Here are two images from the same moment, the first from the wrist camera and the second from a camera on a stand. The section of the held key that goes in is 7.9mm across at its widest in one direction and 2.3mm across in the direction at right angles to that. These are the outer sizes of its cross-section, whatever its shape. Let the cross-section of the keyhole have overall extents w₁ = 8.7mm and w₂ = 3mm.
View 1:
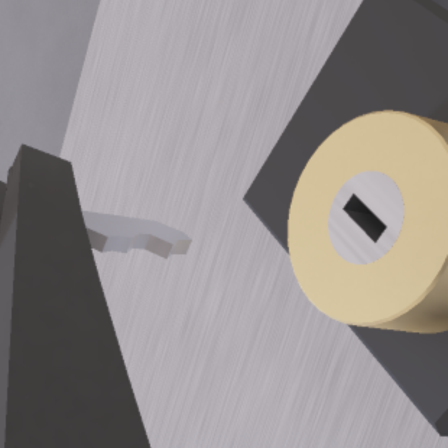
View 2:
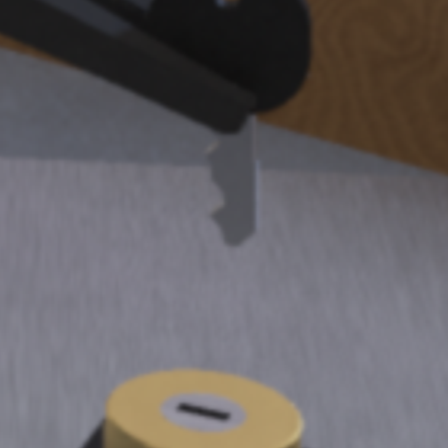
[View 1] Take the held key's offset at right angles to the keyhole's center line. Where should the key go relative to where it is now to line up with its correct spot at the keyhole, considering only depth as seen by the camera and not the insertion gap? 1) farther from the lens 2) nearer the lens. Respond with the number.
2
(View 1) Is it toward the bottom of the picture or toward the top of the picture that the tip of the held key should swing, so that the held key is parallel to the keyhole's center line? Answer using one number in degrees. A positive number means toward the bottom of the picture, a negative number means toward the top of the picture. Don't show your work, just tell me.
1
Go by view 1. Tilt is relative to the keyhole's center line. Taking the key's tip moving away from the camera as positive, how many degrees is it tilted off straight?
4°
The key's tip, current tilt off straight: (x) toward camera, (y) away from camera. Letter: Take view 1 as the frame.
y
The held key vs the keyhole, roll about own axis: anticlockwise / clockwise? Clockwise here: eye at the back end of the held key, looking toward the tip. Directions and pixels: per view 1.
Anticlockwise
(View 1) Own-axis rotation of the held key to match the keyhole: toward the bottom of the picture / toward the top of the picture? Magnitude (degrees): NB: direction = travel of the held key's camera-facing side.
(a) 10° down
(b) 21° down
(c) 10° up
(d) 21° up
a
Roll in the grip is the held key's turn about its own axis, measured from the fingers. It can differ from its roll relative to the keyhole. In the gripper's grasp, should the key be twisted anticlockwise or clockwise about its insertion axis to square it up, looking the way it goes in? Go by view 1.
Clockwise
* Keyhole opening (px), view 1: x=364, y=217
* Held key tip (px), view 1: x=184, y=243
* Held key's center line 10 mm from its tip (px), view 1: x=127, y=235
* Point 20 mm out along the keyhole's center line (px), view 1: x=259, y=198
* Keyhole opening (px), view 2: x=203, y=412
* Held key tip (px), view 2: x=232, y=243
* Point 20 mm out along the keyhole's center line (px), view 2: x=209, y=303
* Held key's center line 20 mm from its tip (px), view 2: x=230, y=131
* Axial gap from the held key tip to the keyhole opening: 27.2 mm
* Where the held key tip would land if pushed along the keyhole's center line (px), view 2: x=224, y=390
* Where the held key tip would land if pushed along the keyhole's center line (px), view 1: x=327, y=264
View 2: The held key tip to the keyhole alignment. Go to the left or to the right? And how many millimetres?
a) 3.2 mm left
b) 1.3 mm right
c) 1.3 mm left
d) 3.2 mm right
a
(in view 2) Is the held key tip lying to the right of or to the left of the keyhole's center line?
Right
